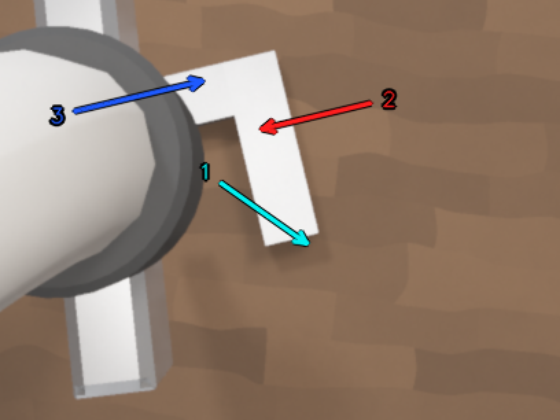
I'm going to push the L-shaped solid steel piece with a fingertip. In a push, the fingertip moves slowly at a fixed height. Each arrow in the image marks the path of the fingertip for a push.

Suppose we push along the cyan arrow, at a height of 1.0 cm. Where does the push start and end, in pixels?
From [221, 183] to [306, 243]

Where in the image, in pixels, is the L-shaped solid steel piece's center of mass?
[249, 134]

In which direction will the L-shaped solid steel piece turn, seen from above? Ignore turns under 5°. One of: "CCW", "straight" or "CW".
CCW
